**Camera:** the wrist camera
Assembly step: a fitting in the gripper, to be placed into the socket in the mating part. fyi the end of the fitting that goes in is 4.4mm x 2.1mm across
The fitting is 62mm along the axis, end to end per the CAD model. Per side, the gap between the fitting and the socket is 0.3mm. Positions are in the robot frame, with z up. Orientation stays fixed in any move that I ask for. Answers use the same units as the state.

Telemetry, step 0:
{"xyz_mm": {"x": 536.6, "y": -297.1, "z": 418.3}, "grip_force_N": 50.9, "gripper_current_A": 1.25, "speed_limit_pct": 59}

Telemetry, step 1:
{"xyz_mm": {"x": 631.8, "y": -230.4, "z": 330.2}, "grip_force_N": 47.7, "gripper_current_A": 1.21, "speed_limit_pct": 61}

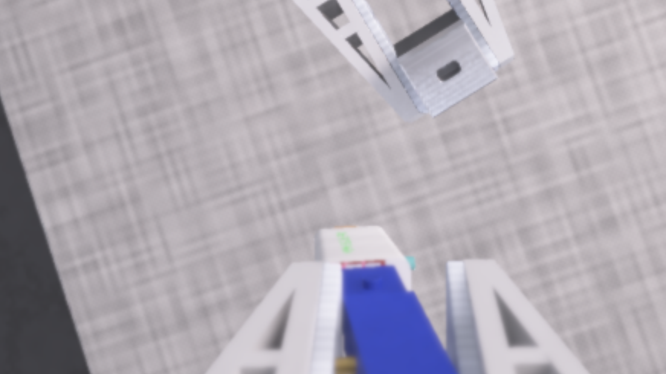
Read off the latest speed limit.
61%
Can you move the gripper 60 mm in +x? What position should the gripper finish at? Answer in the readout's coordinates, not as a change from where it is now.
{"x": 691.8, "y": -230.4, "z": 330.2}
